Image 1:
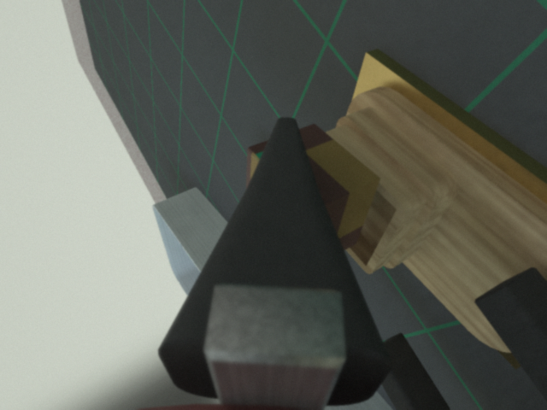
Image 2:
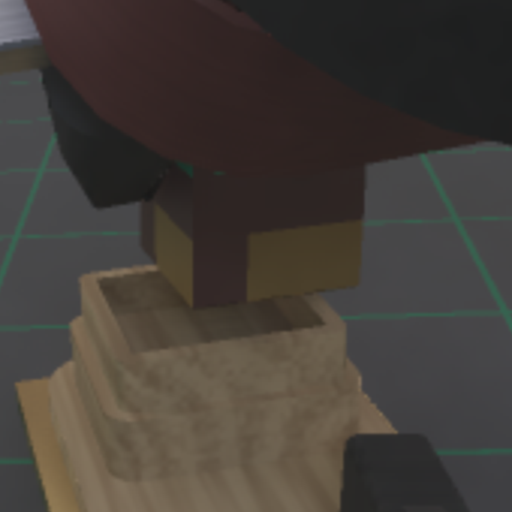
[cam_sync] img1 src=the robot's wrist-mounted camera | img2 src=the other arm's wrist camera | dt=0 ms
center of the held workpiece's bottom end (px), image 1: (336, 184)
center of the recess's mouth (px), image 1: (346, 206)
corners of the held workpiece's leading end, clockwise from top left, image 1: (315, 123), (381, 177), (357, 243), (303, 189)
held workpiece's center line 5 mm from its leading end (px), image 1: (322, 191)
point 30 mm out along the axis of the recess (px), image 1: (255, 254)
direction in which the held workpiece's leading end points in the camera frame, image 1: [0.82, -0.37, 0.44]
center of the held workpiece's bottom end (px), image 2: (245, 267)
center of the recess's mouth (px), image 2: (204, 300)
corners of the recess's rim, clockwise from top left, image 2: (95, 278), (266, 255), (327, 325), (132, 354)
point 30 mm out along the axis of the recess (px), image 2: (196, 89)
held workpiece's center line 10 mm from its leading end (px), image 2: (246, 201)
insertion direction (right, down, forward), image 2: [0.07, 0.90, 0.42]
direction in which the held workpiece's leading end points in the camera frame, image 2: [0.03, 0.91, 0.41]
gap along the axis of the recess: 3 mm
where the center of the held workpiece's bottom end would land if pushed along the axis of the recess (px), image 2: (245, 284)
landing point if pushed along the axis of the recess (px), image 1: (344, 180)

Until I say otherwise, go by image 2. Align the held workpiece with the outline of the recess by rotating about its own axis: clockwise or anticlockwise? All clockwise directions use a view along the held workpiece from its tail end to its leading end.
clockwise

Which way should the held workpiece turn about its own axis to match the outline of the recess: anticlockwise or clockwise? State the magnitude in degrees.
4° clockwise

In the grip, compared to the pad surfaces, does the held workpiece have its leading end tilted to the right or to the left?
left

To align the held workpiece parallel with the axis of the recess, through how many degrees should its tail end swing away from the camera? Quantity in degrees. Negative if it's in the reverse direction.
-1

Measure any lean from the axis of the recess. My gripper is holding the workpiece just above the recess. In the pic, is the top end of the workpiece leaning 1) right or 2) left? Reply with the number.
1

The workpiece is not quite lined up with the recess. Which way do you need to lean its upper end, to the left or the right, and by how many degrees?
To the left, 2°

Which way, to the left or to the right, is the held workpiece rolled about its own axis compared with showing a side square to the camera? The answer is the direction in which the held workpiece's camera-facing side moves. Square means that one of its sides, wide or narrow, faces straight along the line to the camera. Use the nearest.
right

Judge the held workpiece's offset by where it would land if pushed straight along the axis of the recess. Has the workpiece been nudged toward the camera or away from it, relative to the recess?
Away from it

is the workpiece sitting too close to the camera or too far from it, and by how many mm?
too far from the camera, 5 mm

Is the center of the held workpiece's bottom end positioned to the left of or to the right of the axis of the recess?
right

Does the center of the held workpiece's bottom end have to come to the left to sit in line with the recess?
yes

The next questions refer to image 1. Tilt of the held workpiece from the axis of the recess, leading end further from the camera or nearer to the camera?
further
